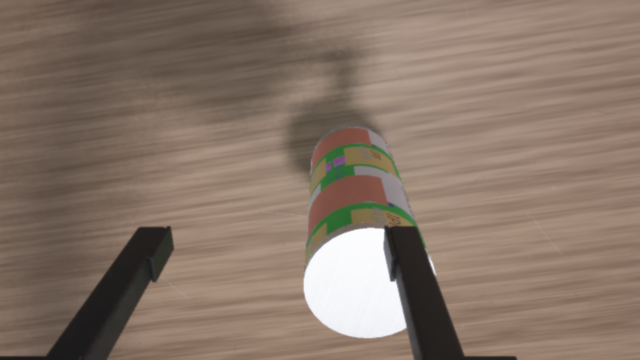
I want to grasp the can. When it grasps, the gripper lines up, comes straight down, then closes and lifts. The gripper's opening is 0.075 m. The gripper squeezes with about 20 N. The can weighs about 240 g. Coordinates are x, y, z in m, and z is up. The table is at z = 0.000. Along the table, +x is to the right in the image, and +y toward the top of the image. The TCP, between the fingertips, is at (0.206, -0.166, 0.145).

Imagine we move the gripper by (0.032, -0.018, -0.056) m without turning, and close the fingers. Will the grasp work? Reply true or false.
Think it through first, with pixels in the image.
Open fingertips: (278, 210) and (435, 210)
Their height above the table: 0.089 m
Way in: clear.
The fingers overlap it by 0.045 m from their tips.
Width at the pads: 0.051 m
Once gripped, the pads press on it about 20° from head-on.
Weight: about 240 g
Center of mass: (358, 210), 0.011 m horizontally from the middle of where it's gripped
The pads can hold that.
Answer: true
